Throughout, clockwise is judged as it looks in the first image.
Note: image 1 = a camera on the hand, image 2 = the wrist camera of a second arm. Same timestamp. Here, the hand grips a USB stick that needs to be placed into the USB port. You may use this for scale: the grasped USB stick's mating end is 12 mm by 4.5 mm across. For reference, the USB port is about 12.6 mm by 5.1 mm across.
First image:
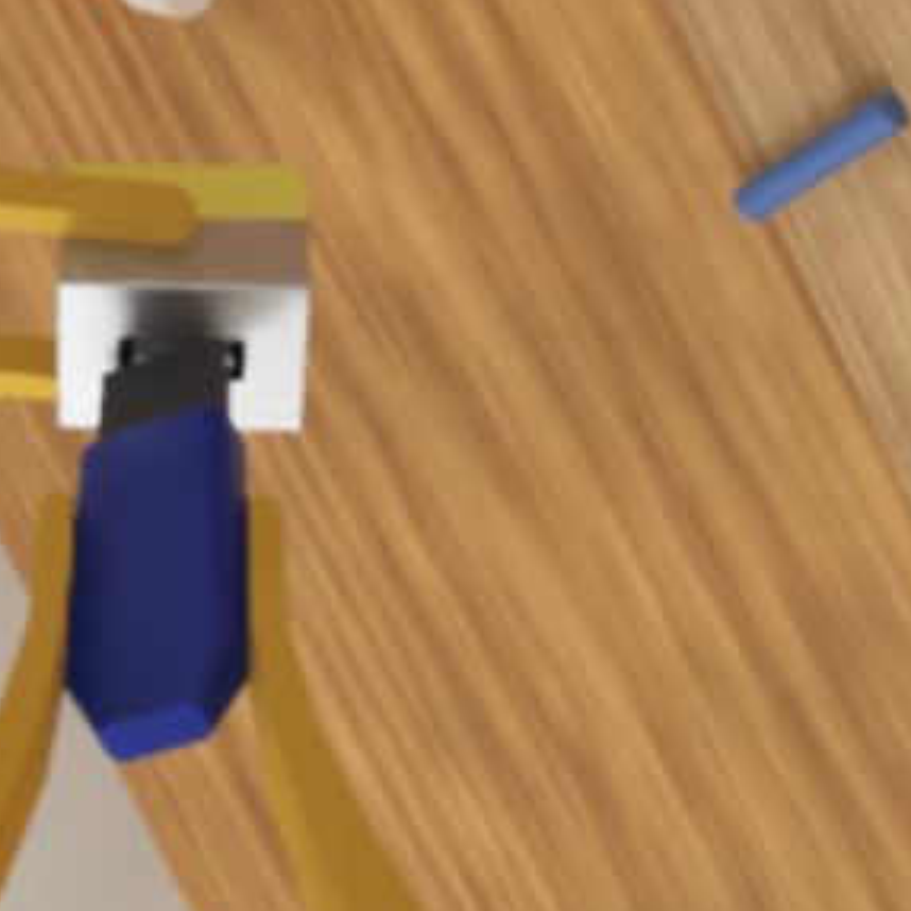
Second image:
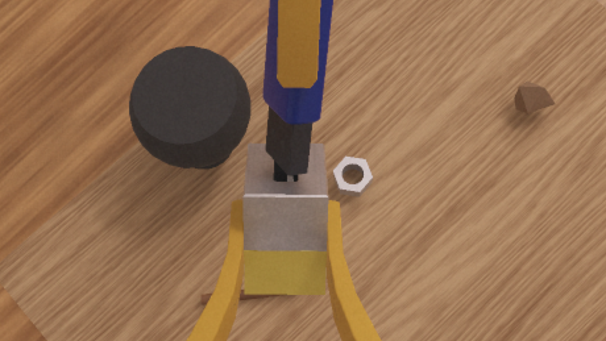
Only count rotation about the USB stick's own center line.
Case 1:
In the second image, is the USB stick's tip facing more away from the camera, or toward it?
Away
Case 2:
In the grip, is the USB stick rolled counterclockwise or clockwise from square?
Counterclockwise
